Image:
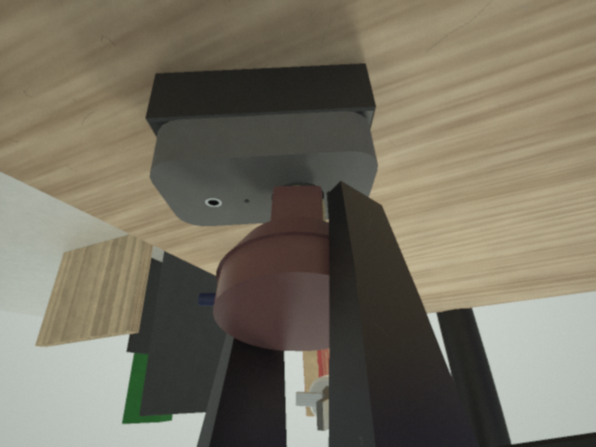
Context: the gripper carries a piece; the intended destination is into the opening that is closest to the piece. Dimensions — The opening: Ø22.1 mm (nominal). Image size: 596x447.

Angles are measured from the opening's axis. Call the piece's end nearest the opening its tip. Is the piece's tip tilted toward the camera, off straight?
No.
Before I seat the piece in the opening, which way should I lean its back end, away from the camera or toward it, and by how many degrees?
Away from the camera, by 15 degrees.
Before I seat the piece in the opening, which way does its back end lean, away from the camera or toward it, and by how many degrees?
Toward the camera, by 15 degrees.
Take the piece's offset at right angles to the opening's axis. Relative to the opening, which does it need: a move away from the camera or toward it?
away
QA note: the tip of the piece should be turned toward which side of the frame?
Left
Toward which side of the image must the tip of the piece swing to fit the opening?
Left
